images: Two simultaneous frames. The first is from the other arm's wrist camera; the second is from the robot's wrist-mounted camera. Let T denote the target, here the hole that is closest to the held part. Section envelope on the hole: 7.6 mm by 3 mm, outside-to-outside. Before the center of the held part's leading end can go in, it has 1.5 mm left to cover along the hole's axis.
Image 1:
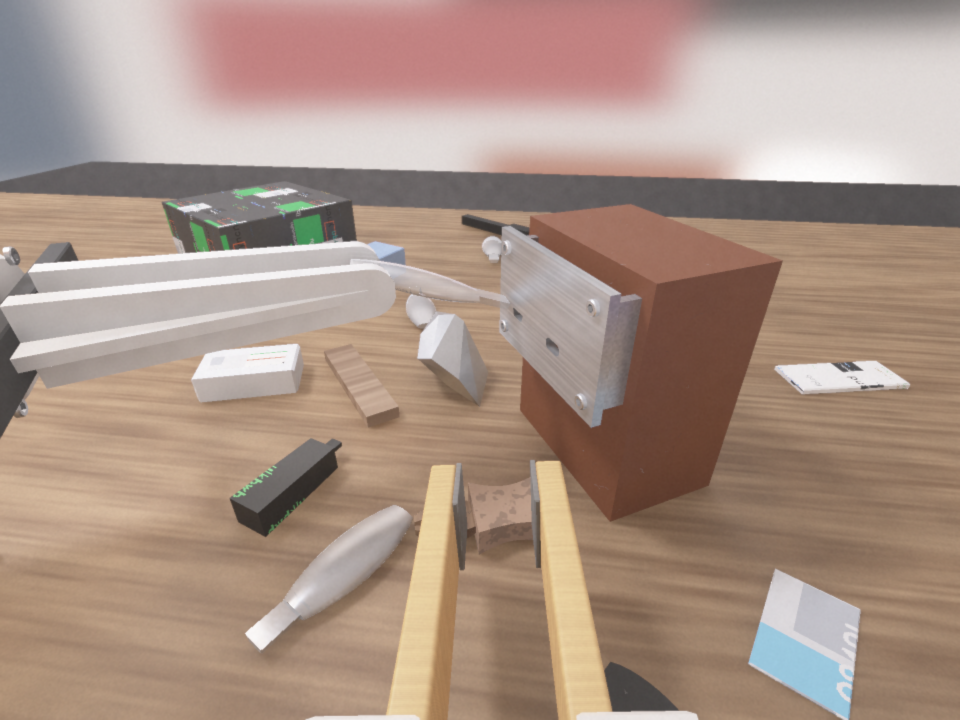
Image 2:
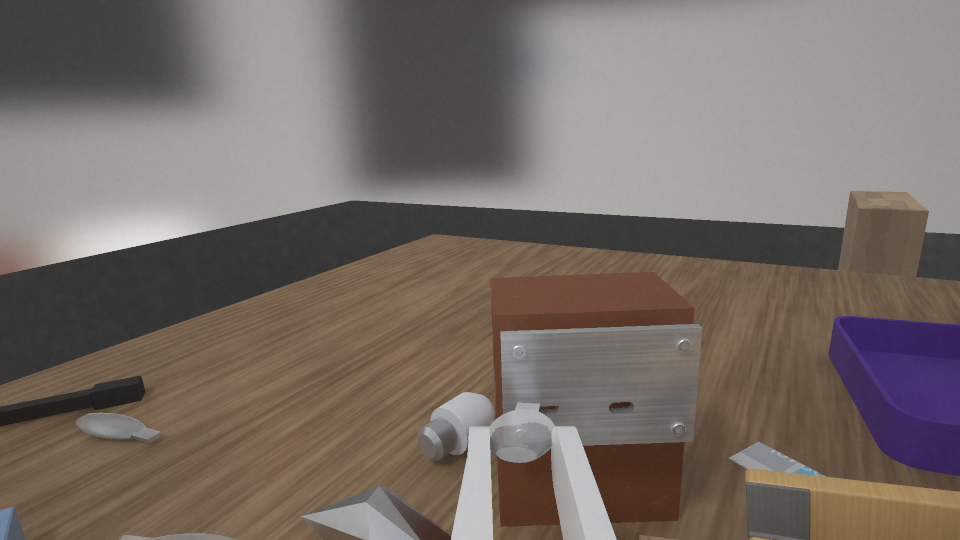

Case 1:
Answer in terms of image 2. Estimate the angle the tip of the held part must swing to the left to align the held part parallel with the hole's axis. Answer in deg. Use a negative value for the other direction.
4
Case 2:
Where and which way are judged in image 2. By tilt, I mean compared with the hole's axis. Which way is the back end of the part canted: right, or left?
It's canted left.
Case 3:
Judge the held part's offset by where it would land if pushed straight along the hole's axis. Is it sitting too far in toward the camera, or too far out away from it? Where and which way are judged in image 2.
Too far in toward the camera
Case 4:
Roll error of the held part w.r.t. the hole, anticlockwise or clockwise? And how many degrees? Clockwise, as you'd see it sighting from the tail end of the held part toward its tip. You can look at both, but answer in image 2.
Clockwise, 2 degrees
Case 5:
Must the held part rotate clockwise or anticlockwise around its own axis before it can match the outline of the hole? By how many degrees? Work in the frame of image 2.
Anticlockwise, 2 degrees
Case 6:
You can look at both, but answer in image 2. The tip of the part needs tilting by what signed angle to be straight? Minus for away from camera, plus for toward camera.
+21°
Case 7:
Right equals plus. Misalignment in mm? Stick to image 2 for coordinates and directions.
-5.8 mm
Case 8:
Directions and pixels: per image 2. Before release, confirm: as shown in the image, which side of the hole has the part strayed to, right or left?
Left
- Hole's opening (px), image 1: [517, 315]
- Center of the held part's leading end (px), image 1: [506, 302]
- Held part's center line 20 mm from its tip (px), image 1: [453, 290]
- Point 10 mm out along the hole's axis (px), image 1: [491, 320]
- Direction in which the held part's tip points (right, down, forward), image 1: [0.91, 0.17, 0.38]
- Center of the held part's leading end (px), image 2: [528, 407]
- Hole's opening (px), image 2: [547, 410]
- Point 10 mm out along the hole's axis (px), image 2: [551, 427]
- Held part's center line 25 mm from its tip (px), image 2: [524, 424]
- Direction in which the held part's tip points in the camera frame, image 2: [0.14, 0.07, 0.99]
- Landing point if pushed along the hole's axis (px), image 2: [528, 404]
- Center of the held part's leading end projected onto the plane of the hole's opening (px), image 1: [510, 302]
